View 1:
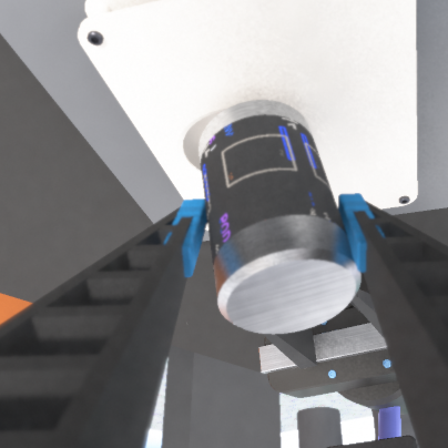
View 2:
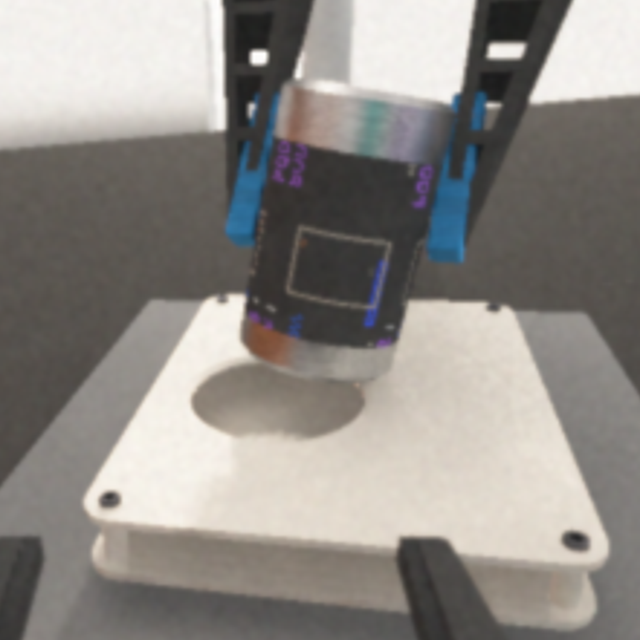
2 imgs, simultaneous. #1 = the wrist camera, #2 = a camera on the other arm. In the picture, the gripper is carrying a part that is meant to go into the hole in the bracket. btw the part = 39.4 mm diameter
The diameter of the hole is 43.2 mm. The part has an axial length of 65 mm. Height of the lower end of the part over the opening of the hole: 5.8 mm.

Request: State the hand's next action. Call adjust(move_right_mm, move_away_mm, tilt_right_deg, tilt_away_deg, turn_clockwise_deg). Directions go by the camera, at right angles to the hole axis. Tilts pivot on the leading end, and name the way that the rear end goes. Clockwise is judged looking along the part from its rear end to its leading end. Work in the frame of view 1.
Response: adjust(-5.1, 12.2, -8, 9, 0)
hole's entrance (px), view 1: (240, 151)
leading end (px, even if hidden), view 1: (254, 142)
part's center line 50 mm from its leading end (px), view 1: (281, 256)
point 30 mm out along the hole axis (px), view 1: (240, 220)
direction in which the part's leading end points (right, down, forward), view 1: [-0.16, -0.73, 0.67]
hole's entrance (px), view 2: (276, 393)
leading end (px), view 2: (313, 355)
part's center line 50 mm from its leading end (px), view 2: (355, 156)
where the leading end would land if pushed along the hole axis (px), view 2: (313, 375)
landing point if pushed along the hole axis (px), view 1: (254, 129)
